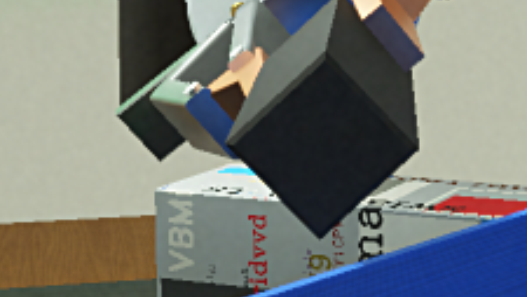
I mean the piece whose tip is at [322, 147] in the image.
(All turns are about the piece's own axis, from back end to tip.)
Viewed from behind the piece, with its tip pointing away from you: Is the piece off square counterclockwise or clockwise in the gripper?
Clockwise
